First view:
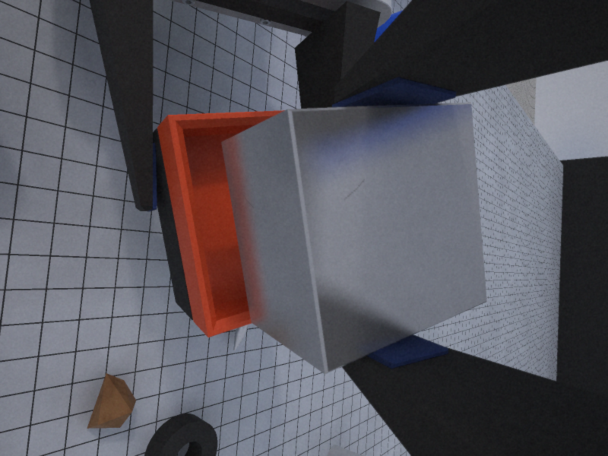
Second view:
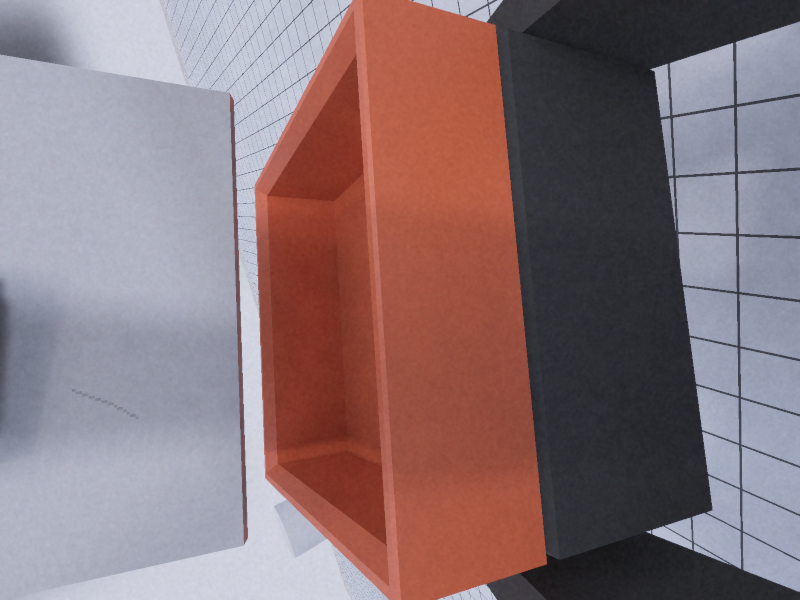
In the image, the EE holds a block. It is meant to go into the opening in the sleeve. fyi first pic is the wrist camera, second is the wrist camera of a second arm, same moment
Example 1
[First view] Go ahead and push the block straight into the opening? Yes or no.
Yes. It's lined up and straight, so slide it straight in.
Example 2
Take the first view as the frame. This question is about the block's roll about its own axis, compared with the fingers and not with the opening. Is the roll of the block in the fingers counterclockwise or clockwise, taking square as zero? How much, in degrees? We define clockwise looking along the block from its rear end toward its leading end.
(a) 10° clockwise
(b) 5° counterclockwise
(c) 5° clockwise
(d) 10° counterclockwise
d
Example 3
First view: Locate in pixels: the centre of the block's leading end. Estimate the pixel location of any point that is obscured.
(313, 219)
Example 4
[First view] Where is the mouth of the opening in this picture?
(288, 212)
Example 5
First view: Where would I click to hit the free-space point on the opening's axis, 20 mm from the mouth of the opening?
(322, 212)
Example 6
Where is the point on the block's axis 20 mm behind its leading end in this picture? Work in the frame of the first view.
(354, 221)
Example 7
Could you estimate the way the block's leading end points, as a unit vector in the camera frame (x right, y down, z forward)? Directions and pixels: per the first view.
[-0.50, -0.05, 0.87]
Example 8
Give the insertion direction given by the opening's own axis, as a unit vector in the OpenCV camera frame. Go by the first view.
[-0.50, -0.05, 0.87]
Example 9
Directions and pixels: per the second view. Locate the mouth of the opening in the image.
(296, 311)
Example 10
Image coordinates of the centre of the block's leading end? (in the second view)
(216, 326)
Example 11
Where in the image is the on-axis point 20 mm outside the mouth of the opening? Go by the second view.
(155, 314)
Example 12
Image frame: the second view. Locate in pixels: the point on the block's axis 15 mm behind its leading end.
(100, 330)
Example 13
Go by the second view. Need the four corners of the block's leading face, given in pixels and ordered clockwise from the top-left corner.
(233, 100), (248, 537), (205, 462), (200, 216)
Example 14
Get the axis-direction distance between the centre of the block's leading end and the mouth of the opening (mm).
12
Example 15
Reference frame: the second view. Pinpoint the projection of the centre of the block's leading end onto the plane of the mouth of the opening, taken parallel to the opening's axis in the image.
(293, 323)
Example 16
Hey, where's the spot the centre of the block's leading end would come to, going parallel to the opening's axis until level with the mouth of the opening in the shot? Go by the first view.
(294, 218)
